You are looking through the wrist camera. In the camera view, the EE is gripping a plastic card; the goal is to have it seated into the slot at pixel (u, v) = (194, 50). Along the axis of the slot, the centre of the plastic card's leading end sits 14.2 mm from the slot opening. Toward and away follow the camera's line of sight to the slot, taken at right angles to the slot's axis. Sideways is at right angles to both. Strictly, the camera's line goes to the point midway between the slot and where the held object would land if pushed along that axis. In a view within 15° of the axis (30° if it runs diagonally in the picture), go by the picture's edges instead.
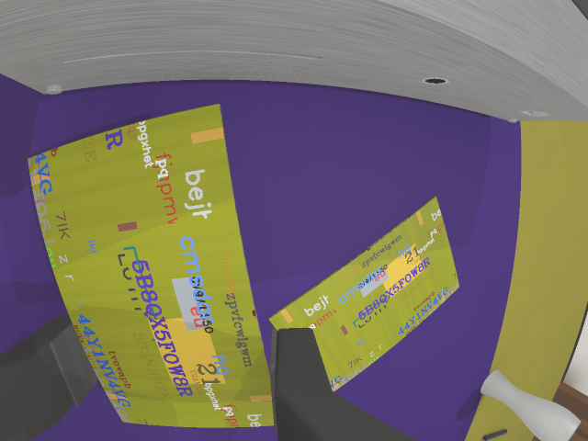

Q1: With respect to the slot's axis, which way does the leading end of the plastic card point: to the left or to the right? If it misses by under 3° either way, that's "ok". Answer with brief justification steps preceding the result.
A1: Leading end at [106, 131]
50 mm back along its center line: [155, 333]
If it were straight, that would be at [133, 334]
The difference has a component of 22.0 px to the right
At about 3.74 px/mm, that's 22.0 / 3.74 = 5.9 mm
Its tail end leans asin(5.9 / 50) = 7° that way, so its leading end points to the left
Answer: left

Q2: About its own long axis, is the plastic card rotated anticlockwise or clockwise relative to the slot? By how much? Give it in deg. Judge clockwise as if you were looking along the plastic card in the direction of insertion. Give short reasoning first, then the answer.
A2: Across its leading end, its midline runs from [31, 157] to [213, 104]
Matched to the slot, that would run from [12, 158] to [215, 111]
So it's rolled about 19° anticlockwise
Answer: 19° anticlockwise

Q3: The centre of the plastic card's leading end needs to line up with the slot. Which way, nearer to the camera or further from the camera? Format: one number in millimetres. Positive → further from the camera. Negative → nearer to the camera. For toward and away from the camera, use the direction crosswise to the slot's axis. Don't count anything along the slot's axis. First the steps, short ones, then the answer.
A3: Leading end at [106, 131], slot at [194, 50]
Gap along the axis ≈ 14.2 mm
Pushed straight in, it lands at [107, 70]
Its miss has a component of 18.1 px further from the camera
Scale that way ≈ 1.42 px/mm
Offset = 18.1 / 1.42 = 12.7 mm
Answer: -12.7
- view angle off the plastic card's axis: 81°
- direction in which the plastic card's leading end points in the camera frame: [-0.13, -0.96, -0.24]
